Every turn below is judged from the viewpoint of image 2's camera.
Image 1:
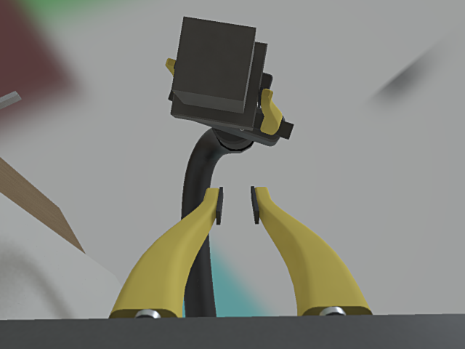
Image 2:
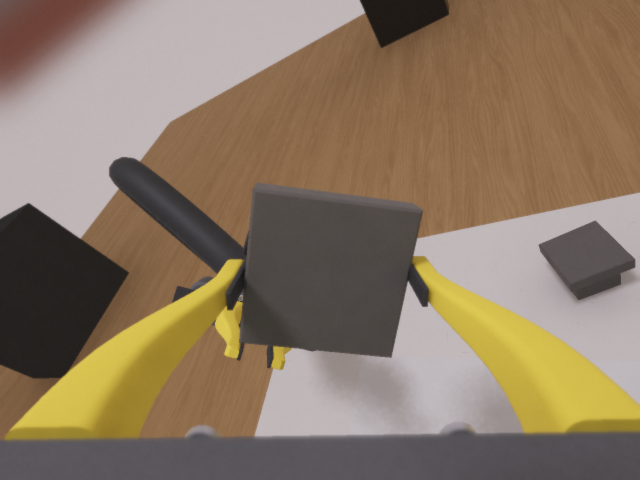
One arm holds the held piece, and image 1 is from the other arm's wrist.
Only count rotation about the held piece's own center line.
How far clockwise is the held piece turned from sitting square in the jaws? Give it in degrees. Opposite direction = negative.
9
